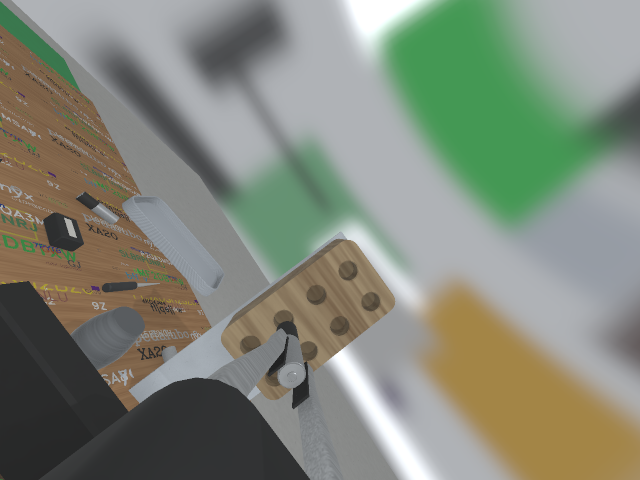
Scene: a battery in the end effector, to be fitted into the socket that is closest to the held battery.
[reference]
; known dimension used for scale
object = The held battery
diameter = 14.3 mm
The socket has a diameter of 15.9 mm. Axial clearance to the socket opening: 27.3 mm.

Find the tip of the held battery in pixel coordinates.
(286, 330)
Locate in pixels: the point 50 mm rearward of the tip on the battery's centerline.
(291, 375)
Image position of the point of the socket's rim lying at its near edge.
(284, 310)
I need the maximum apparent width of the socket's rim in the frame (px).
20 px
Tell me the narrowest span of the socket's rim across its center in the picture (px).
19 px
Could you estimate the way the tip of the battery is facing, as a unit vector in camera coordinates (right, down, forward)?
[-0.18, -0.11, 0.98]
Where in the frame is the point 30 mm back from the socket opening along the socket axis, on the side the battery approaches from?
(282, 335)
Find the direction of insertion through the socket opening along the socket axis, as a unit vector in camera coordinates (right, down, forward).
[-0.12, -0.03, 0.99]
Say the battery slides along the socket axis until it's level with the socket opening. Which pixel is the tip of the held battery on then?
(286, 317)
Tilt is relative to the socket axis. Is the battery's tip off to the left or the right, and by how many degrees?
The left, 4°
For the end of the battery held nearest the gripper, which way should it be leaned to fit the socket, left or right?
left
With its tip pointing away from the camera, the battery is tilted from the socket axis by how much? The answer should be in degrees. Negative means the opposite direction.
-4
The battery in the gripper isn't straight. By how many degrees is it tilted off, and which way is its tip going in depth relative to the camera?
4°, tip toward the camera
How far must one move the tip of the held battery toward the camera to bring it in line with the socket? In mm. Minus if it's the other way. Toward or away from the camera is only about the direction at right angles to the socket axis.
-2.3
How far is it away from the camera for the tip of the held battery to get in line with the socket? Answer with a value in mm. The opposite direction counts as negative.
2.3
